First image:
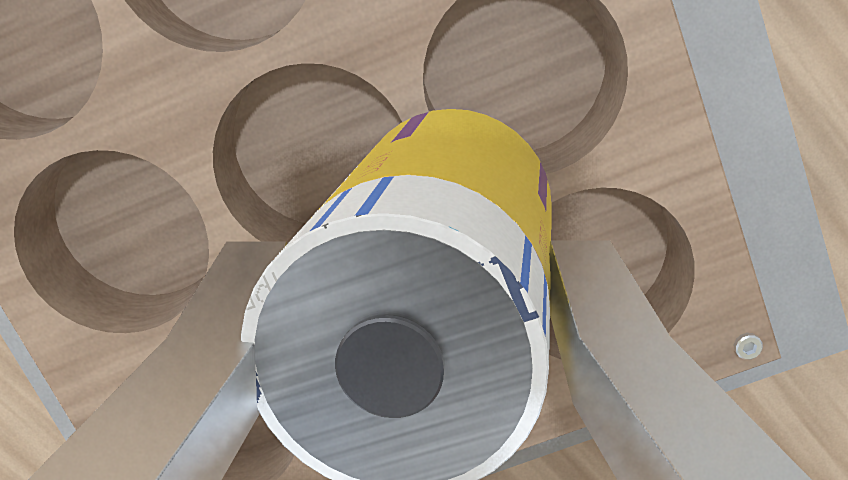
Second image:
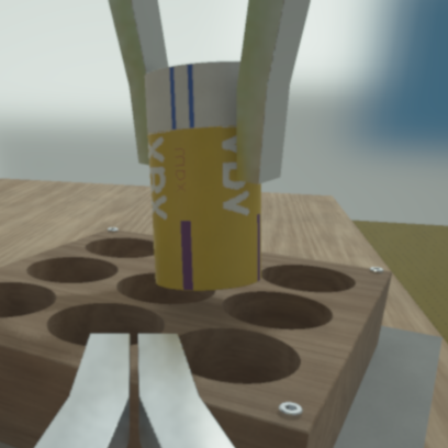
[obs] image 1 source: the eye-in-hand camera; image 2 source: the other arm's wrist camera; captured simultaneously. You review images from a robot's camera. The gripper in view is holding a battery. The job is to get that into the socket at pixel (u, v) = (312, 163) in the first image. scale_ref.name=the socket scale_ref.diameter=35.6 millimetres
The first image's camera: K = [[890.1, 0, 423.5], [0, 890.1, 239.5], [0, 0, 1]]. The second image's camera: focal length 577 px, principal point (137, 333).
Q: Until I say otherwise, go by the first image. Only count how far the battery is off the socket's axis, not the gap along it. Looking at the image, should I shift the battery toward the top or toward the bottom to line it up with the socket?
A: Shift it toward the top of the image.
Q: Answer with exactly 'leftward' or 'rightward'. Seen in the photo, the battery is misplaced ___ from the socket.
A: rightward
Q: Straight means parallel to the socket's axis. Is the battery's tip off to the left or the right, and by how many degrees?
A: The right, 8°
